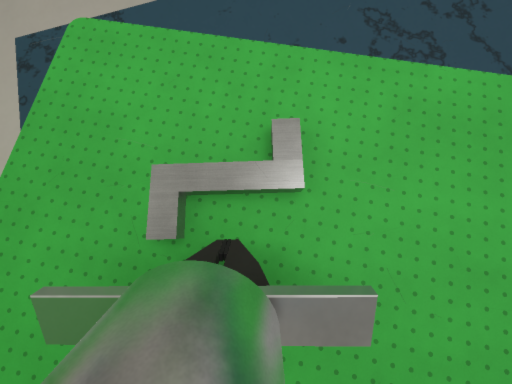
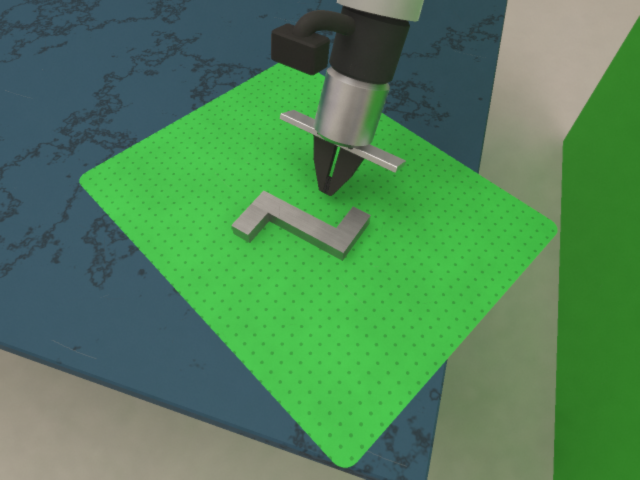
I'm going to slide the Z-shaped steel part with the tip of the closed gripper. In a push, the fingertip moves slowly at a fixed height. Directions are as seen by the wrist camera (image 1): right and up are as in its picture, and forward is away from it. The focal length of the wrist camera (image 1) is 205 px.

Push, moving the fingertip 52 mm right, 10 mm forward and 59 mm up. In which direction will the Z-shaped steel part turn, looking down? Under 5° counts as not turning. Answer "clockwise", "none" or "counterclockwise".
counterclockwise

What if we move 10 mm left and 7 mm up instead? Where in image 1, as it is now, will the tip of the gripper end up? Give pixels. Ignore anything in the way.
(214, 232)
